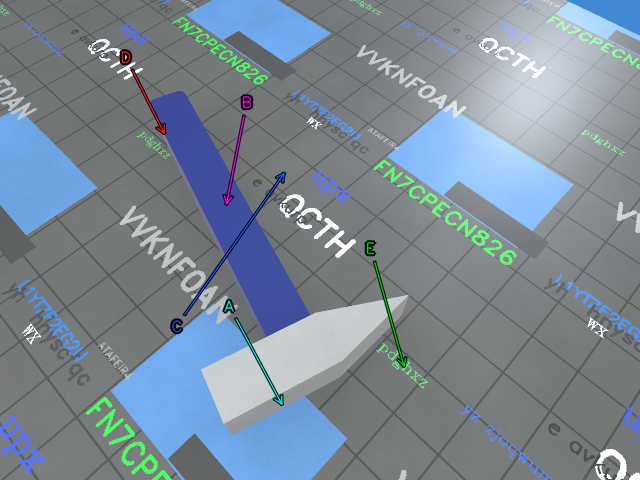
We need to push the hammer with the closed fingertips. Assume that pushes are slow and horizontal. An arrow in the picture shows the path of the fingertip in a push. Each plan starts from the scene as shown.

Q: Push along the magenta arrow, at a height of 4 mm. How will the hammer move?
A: It slides, and turns counterclockwise by about 10° (seen from above).

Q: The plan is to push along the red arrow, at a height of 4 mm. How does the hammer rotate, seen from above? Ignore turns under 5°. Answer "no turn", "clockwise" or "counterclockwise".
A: no turn
